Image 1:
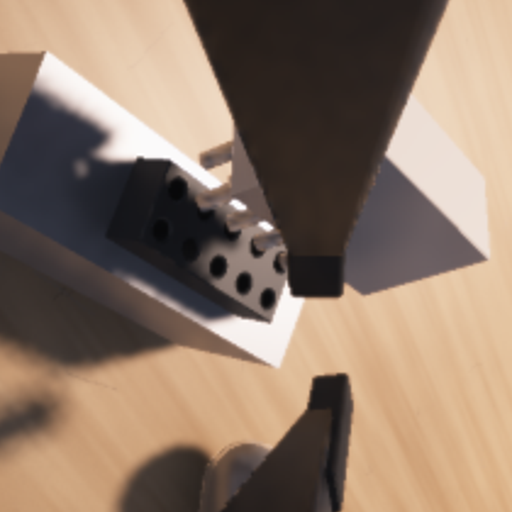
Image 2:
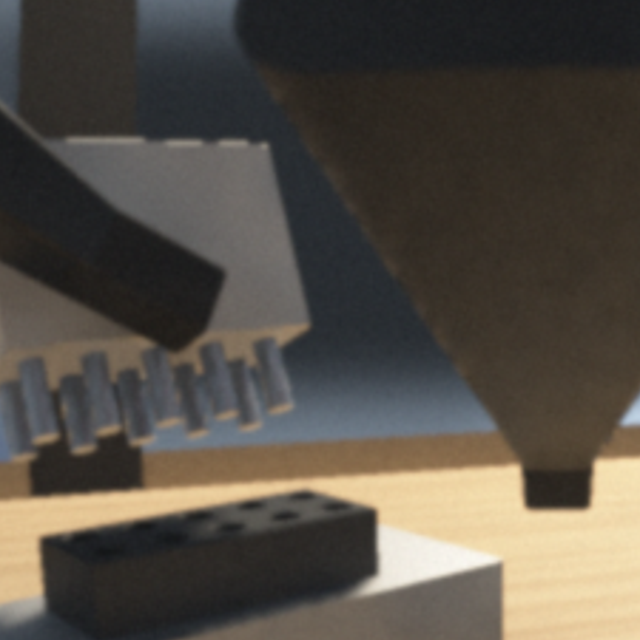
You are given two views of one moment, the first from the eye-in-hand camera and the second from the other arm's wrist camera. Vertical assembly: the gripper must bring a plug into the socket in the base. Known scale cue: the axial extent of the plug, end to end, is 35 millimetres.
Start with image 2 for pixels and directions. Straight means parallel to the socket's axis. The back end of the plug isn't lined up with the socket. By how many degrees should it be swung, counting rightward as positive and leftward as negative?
+10.5°
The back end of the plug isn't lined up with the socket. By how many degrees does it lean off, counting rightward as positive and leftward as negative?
-10.5°
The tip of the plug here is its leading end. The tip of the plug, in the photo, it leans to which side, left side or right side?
right
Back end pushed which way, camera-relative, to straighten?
Toward the camera.
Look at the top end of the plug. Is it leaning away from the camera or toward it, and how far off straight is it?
Away from the camera, 21.0 degrees
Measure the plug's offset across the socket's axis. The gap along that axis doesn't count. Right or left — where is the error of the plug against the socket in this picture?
Left
